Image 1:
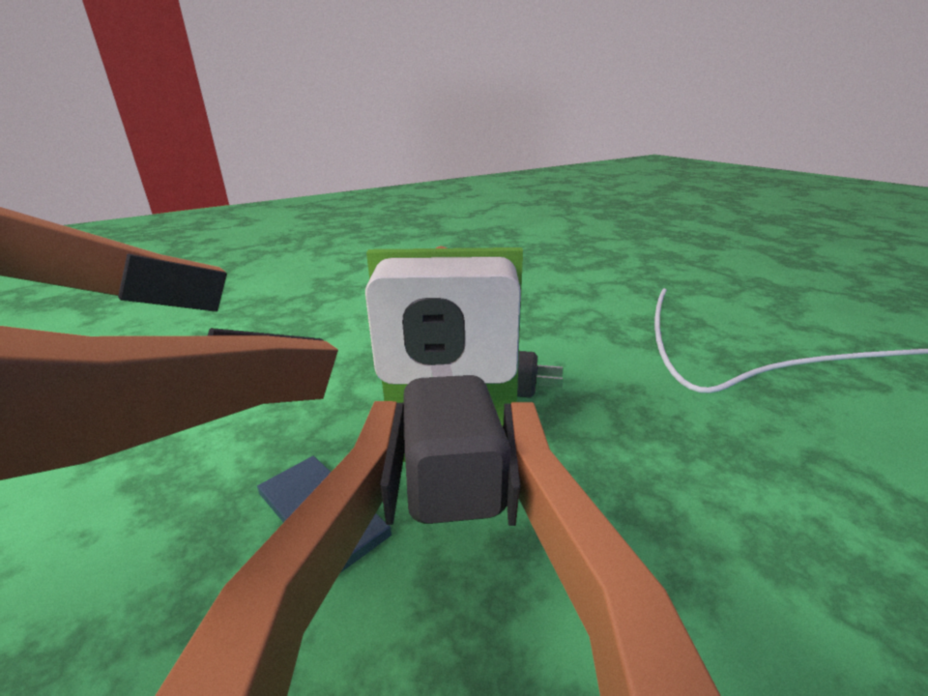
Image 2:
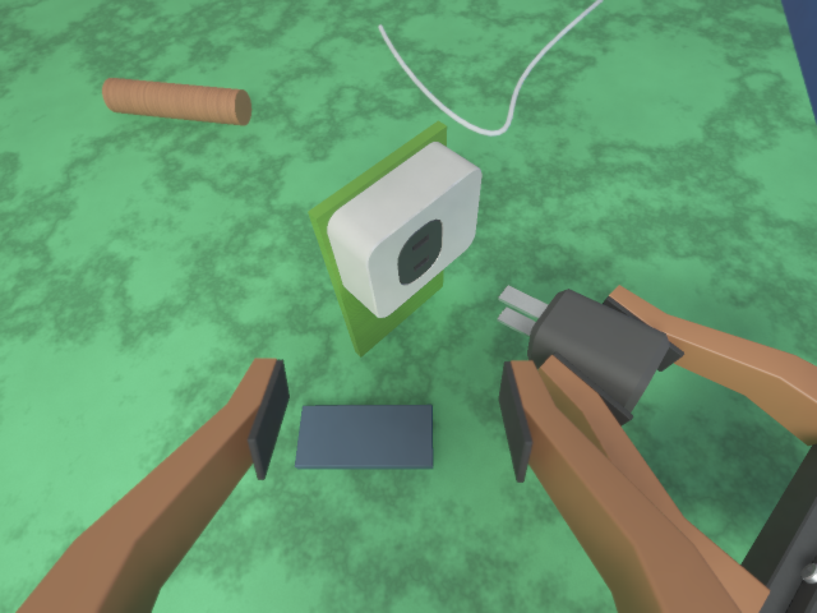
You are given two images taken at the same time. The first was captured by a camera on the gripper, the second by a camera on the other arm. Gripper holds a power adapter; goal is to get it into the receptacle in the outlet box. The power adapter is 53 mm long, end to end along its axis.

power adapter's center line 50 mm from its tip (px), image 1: (458, 480)
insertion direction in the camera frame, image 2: [-0.69, -0.60, 0.40]
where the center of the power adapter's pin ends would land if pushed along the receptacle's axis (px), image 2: (429, 247)
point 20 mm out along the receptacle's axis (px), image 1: (430, 359)
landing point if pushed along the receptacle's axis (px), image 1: (445, 333)
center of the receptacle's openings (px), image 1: (434, 333)
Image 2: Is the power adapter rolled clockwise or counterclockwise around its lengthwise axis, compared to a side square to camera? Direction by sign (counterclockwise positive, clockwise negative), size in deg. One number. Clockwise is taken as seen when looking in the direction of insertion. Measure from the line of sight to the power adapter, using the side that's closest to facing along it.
-33
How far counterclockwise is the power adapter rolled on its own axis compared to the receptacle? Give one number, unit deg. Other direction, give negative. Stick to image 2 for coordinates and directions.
-1
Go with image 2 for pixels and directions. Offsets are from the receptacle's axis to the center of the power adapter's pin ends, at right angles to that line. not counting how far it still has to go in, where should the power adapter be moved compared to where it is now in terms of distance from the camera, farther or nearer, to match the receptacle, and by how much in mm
nearer, 2.3 mm
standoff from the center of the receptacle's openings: 36.2 mm
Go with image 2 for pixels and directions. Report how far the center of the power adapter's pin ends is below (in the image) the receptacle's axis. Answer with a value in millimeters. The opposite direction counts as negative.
-4.0
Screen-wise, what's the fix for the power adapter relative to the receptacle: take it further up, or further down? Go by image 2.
Take it further down on the screen.
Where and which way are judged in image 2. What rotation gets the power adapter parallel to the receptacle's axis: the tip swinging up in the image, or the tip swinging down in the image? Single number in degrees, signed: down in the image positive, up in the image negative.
-10
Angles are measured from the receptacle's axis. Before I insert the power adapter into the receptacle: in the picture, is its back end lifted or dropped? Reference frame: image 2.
Lifted
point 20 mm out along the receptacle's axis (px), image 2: (459, 284)
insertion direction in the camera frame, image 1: [0.00, -0.48, 0.88]
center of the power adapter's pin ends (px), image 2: (501, 303)
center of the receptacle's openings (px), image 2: (421, 253)
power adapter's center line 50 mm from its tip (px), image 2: (641, 374)
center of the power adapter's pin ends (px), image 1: (440, 384)
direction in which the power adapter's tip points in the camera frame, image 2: [-0.78, -0.45, 0.44]
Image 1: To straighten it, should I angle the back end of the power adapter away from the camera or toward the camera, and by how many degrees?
Away from the camera, 8 degrees
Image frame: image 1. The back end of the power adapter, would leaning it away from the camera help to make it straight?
Yes
